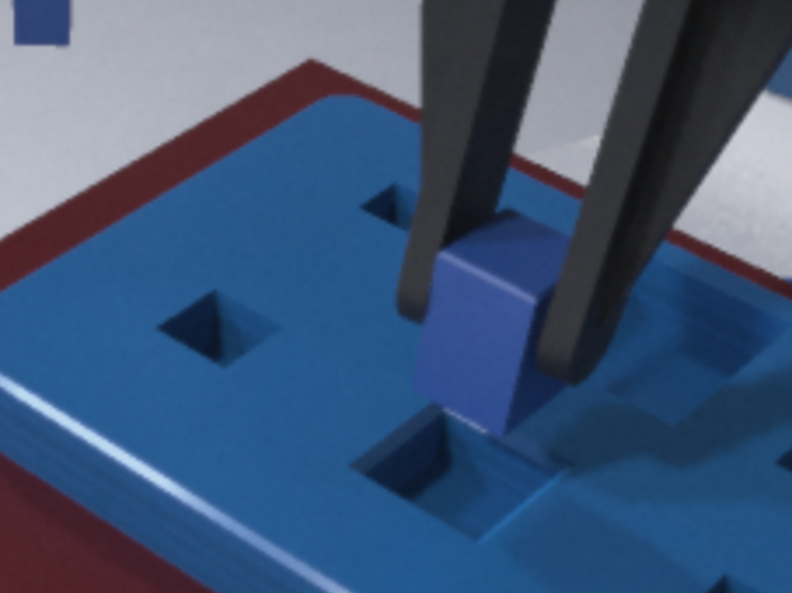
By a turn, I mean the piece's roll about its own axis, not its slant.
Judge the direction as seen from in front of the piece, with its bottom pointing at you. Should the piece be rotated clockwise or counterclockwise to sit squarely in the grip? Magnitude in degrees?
Clockwise, 5.8 degrees
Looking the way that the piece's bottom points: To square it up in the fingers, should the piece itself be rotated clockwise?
No
